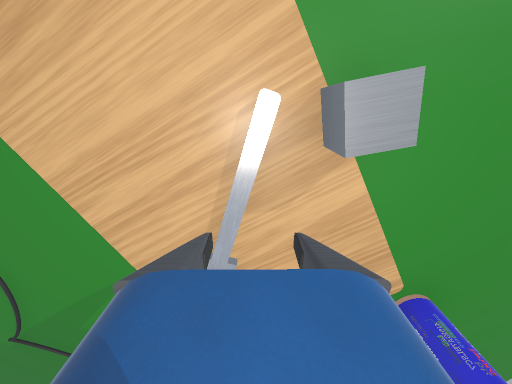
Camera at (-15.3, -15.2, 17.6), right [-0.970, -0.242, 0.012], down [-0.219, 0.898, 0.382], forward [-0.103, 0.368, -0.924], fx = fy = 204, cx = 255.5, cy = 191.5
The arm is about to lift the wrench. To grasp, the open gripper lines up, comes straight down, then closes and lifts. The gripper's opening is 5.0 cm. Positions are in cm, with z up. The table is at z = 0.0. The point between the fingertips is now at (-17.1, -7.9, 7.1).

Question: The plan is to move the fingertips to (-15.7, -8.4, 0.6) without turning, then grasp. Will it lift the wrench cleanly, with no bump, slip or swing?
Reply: No.

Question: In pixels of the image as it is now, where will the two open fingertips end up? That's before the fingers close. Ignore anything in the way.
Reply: (211, 188) and (267, 189)

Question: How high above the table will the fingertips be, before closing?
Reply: 0.6 cm

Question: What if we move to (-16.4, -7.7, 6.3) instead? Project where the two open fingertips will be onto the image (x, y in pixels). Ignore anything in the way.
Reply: (203, 233) and (279, 233)

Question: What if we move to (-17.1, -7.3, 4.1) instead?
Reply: (218, 223) and (283, 223)

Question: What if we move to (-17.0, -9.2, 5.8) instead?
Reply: (218, 212) and (295, 212)

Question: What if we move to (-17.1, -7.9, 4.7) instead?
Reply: (218, 220) and (287, 220)
